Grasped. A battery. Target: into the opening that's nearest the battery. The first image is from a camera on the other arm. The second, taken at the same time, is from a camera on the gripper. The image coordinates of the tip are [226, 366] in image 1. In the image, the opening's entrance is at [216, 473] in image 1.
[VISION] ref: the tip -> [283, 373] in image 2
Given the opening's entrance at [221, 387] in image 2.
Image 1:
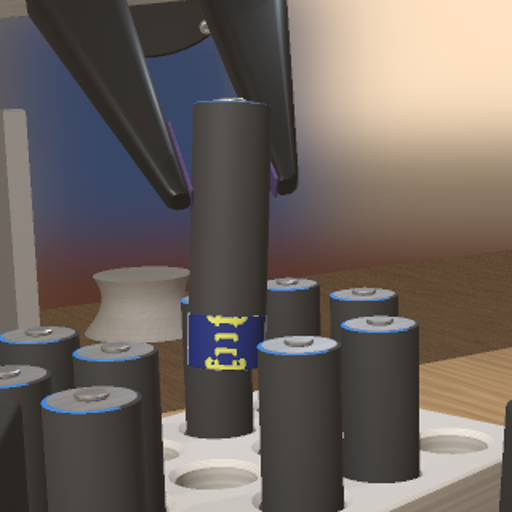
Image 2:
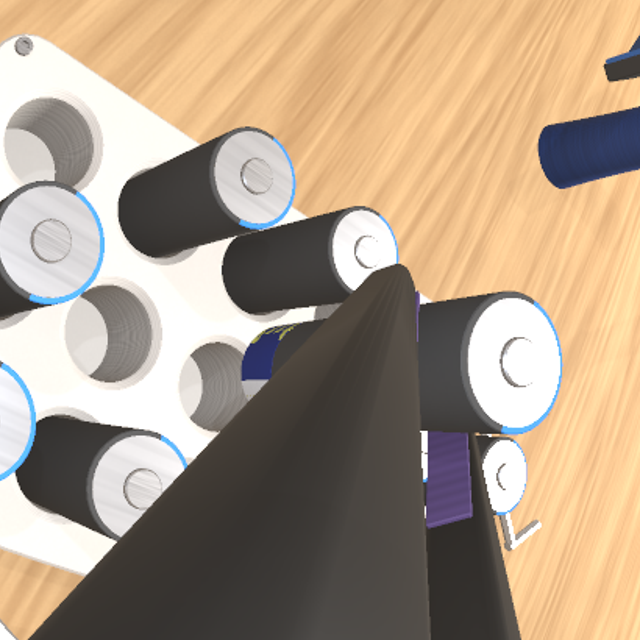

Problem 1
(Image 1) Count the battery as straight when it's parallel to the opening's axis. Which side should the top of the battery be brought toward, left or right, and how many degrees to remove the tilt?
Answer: Left, 3.6°

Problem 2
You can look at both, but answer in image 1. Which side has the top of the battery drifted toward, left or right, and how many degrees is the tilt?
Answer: Right, 3.6°

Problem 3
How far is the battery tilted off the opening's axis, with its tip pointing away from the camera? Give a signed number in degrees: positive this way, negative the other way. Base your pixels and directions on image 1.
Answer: -6.4

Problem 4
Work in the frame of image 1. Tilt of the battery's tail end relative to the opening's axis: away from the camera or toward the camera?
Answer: away

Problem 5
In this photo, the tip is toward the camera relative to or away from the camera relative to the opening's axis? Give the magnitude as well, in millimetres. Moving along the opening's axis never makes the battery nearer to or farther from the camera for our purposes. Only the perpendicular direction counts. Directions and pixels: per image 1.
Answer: 1 mm away

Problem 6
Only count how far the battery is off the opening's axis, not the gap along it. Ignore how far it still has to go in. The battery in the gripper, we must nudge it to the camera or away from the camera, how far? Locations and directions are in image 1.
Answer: To the camera, 1 mm.

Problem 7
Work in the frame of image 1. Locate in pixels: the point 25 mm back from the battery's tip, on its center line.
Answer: [228, 273]

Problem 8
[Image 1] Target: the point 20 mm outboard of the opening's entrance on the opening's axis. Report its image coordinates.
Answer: [213, 403]

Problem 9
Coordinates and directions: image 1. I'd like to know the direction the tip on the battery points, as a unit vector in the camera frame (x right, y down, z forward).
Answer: [-0.03, 1.00, 0.08]

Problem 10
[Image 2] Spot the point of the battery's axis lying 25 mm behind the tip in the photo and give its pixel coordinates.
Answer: [346, 371]

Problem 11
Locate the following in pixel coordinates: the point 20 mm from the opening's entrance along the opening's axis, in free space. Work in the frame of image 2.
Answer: [267, 387]

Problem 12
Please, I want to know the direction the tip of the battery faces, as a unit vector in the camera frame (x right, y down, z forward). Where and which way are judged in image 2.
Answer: [-0.64, 0.12, 0.76]

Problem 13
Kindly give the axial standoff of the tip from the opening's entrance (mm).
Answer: 30

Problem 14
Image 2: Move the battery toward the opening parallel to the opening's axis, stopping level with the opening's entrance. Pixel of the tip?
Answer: [213, 374]

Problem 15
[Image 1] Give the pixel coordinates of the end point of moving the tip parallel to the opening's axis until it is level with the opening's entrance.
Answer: [230, 472]
